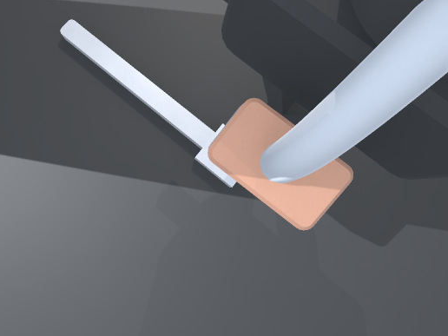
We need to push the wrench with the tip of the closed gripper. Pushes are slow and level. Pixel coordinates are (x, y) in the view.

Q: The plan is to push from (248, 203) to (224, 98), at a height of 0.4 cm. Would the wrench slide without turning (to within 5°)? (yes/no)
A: no
